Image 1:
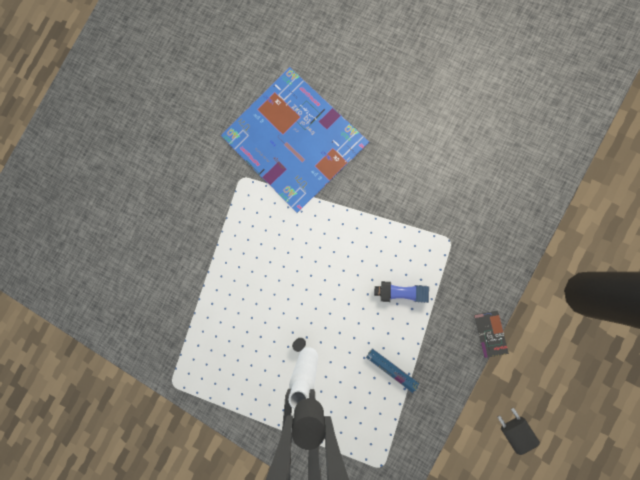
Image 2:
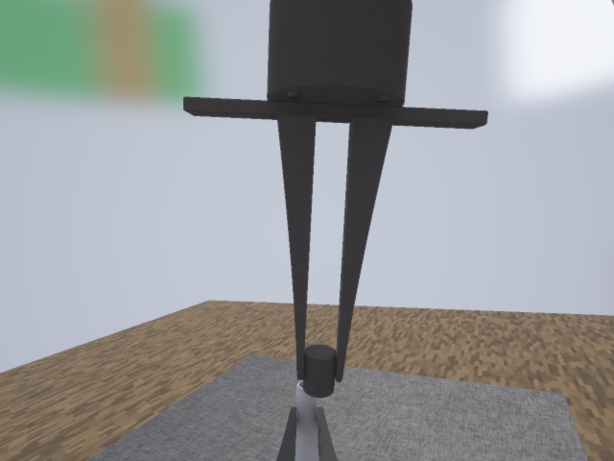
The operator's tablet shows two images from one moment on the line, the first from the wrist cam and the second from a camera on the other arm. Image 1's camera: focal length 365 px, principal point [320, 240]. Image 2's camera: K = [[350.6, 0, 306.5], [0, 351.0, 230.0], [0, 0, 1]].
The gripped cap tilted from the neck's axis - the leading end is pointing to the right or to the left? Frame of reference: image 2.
Left
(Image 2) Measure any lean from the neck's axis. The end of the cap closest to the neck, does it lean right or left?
It leans left.
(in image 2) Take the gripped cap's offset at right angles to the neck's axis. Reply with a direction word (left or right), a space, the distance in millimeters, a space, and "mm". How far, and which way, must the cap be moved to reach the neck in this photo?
left 5.8 mm
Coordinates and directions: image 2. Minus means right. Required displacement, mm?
5.8 mm
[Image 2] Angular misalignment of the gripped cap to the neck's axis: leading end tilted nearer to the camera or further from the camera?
Further
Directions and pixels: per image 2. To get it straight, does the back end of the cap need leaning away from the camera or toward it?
Away from the camera
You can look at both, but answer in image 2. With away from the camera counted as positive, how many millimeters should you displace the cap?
6.1 mm
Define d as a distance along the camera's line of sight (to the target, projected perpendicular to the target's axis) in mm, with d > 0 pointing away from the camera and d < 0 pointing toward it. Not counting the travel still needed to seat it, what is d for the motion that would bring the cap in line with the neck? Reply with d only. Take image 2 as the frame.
6.1
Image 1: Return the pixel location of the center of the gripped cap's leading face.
[308, 412]
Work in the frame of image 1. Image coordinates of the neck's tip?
[298, 399]
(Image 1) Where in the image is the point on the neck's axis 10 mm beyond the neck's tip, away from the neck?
[296, 406]
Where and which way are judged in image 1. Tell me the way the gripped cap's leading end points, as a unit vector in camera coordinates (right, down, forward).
[-0.02, -0.02, 1.00]
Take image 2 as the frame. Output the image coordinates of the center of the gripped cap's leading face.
[318, 388]
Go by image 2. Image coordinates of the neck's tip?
[306, 384]
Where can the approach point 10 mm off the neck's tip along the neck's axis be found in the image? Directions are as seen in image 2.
[306, 365]
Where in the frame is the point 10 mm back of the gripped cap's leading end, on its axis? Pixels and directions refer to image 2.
[319, 369]
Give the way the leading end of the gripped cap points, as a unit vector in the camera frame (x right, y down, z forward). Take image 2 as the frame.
[-0.05, 0.99, 0.14]
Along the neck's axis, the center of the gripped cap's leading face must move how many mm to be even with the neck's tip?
1.0 mm
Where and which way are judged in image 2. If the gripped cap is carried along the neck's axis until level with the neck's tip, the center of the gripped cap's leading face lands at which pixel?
[318, 390]
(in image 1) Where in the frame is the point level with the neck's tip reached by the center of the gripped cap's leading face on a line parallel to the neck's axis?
[309, 412]
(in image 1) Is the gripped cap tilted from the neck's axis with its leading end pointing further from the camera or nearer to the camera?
Nearer
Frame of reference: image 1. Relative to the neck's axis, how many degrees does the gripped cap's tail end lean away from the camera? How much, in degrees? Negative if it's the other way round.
5
